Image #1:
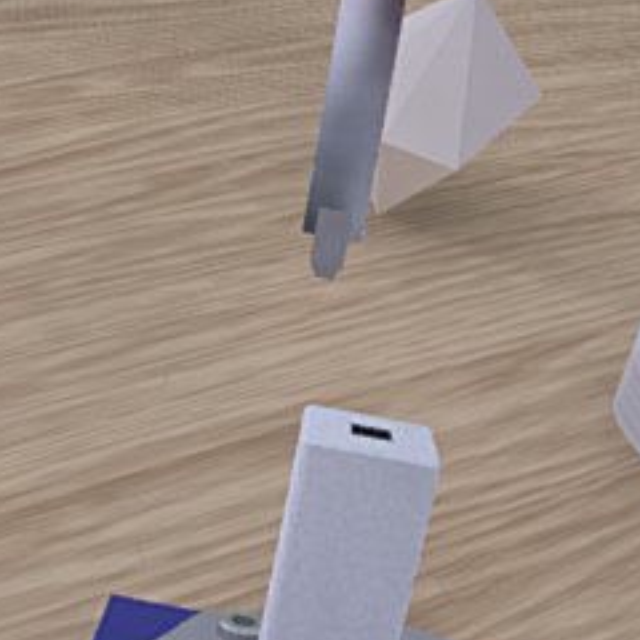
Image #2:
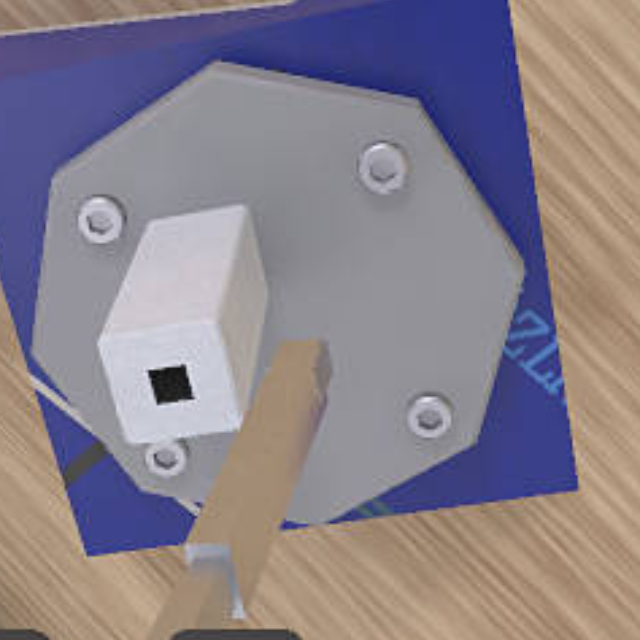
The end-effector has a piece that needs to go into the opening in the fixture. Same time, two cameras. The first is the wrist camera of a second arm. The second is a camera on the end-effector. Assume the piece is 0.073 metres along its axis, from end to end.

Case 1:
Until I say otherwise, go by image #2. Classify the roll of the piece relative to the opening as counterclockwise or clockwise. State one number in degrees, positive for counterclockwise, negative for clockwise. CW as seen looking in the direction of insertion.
-2
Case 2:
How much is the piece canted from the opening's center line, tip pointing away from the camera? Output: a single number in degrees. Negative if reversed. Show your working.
Tip at (314, 348)
30 mm back along its center line: (239, 523)
If it were straight, that would be at (295, 518)
The difference has a component of 18.6 px away from the camera
At about 11.19 px/mm, that's 18.6 / 11.19 = 1.7 mm
Its tail end leans asin(1.7 / 30) = 3° that way, so its tip points towards the camera
Final answer: -3
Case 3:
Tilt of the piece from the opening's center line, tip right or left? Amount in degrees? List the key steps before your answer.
Tip at (314, 348)
30 mm back along its center line: (239, 523)
If it were straight, that would be at (295, 518)
The difference has a component of 52.7 px left
At about 13.21 px/mm, that's 52.7 / 13.21 = 4.0 mm
Its tail end leans asin(4.0 / 30) = 8° that way, so its tip points right
Final answer: Right, 8°
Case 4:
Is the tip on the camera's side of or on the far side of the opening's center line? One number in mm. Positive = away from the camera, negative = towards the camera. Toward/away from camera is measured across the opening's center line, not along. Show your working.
Image #2: tip at (314, 348), opening at (170, 384)
Image #1: tip at (324, 275), opening at (371, 432)
Let g be the gap along the axis, d the offset away from image #2's camera, and s the offset to the right in image #2
s ≈ 13.1 mm
In image #2 it looks -7.2 mm out along the axis: 0.47 g + 0.88 d - 0.08 s = -7.2
In image #1 it looks 15.4 mm out along the axis: 0.97 g - 0.08 d + 0.25 s = 15.4
Solving: g = 11.4 mm, d = -13.1 mm
Final answer: -13.1
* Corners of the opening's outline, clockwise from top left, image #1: (351, 423), (389, 430), (391, 441), (352, 434)
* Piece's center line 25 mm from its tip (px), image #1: (365, 47)
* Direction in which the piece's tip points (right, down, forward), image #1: [-0.13, 0.89, 0.44]
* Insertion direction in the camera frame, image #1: [-0.15, 0.94, 0.31]
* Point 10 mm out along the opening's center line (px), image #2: (157, 430)
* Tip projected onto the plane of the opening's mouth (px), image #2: (320, 299)
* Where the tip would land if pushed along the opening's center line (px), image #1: (305, 377)
